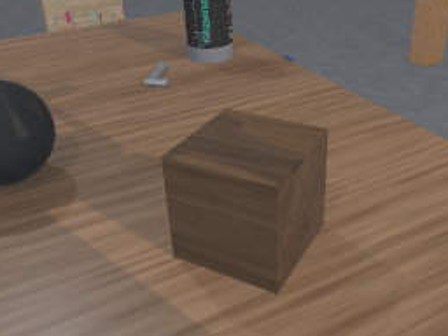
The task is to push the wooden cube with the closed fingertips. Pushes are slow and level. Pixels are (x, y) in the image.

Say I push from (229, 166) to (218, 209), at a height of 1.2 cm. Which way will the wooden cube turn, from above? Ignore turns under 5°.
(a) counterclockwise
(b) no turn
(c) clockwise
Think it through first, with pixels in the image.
In the image, it goes mostly down.
The center of mass is at (249, 193). Projected to the push's height, it's at (250, 221).
The push's line passes left of the center of mass.
Pushing down, left of the center of mass, turns it counterclockwise.
Answer: a
